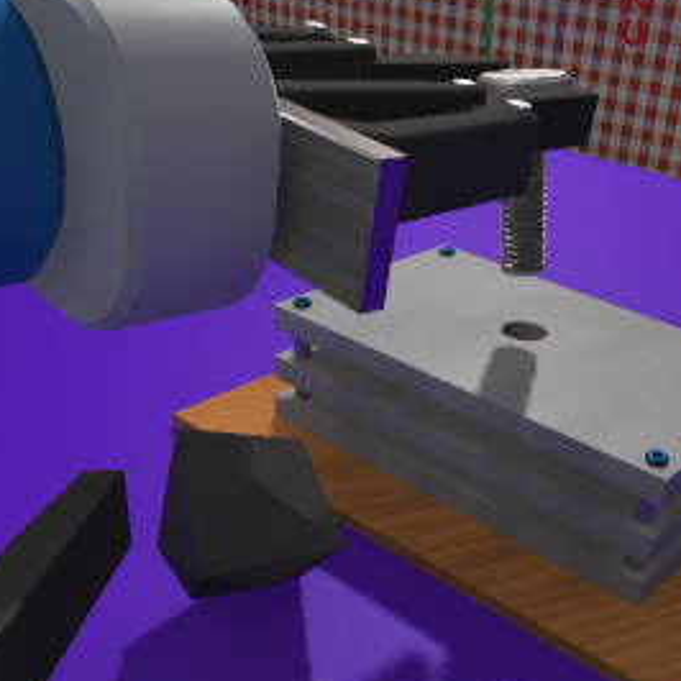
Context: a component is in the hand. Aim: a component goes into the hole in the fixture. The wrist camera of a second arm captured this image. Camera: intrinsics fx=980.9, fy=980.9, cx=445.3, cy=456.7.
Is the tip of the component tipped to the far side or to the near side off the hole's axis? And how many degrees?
Near side, 5°

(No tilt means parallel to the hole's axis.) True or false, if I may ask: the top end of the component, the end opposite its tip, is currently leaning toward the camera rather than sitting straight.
False

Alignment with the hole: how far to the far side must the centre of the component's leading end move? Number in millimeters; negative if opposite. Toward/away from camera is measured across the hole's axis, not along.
-2.2

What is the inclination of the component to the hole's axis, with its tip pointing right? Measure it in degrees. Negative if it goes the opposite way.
7
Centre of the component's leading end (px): (523, 270)
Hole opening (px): (524, 331)
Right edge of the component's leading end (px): (545, 270)
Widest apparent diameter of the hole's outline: 46 px
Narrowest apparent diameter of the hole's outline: 19 px
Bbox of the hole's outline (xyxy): [501, 321, 547, 341]
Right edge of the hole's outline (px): (547, 333)
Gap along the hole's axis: 16.1 mm
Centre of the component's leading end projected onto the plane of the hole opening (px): (516, 326)
